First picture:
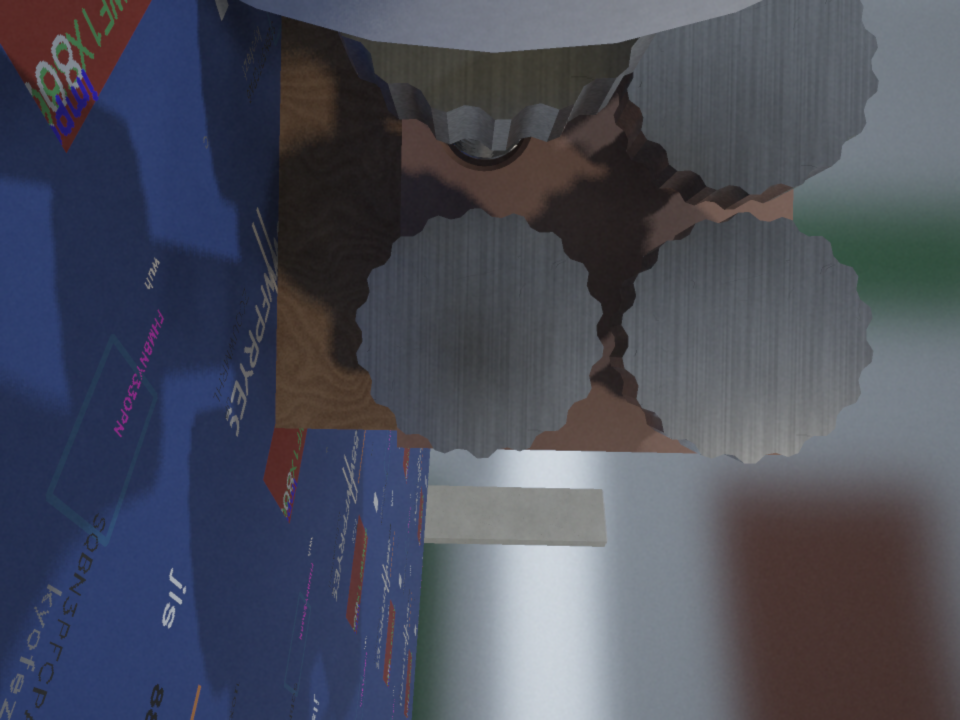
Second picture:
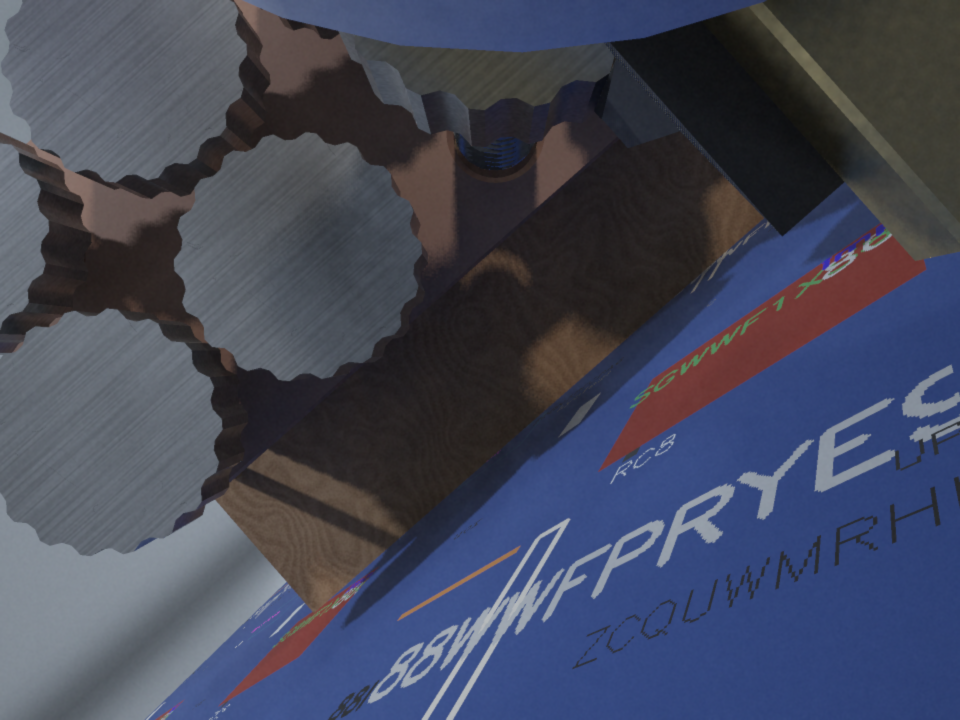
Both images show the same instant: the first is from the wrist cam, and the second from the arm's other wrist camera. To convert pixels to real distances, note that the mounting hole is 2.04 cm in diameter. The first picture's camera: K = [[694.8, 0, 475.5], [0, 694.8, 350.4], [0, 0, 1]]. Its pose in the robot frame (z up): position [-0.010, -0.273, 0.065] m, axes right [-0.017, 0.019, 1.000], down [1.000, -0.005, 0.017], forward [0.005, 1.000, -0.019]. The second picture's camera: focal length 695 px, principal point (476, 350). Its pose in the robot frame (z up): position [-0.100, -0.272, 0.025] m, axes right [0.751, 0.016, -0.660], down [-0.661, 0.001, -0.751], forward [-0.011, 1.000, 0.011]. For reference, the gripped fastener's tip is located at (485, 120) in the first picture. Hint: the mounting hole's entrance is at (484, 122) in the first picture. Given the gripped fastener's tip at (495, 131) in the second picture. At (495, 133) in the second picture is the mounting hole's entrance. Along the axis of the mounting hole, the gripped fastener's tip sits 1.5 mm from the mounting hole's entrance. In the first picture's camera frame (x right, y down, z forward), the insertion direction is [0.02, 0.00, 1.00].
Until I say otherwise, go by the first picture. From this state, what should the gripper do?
It's lined up and straight, so guide it straight in.

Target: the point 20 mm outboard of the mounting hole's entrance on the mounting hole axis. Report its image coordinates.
(484, 91)

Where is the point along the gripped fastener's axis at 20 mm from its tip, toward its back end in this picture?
(487, 89)

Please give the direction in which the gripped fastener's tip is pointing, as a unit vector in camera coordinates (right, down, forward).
[-0.01, -0.02, 1.00]

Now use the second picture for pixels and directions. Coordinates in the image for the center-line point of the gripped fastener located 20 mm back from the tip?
(495, 98)

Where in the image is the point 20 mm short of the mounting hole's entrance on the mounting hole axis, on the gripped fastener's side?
(496, 104)

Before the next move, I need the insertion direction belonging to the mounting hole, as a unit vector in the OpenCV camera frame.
[0.02, 0.00, 1.00]

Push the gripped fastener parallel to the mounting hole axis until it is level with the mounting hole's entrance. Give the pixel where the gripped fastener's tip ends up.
(495, 133)

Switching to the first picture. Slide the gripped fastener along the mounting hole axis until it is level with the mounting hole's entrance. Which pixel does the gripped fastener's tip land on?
(485, 122)
